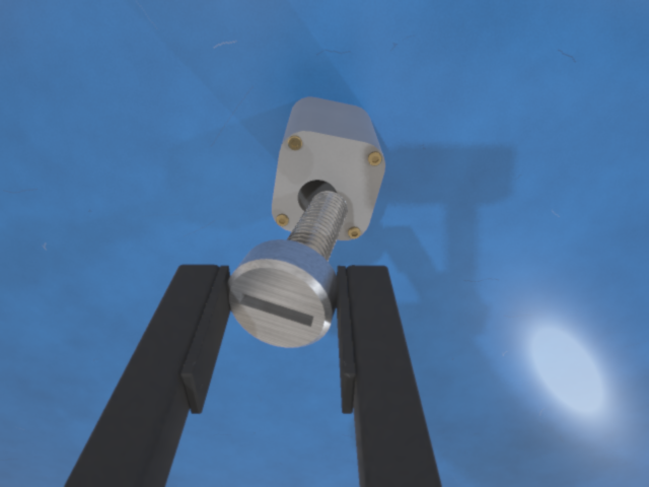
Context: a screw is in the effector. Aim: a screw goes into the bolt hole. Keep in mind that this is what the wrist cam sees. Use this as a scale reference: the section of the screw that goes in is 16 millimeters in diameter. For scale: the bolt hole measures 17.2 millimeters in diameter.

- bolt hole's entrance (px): (317, 198)
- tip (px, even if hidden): (329, 208)
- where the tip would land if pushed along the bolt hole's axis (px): (329, 198)

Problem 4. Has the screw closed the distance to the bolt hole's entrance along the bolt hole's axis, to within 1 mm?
no
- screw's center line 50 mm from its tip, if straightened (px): (330, 284)
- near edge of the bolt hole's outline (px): (317, 179)

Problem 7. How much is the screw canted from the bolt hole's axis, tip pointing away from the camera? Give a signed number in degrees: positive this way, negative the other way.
1

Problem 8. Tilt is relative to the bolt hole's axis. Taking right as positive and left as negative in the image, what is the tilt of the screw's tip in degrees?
13°

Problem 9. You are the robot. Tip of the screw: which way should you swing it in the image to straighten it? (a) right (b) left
b
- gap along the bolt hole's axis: 9 mm
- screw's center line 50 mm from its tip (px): (292, 277)
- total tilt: 13 degrees
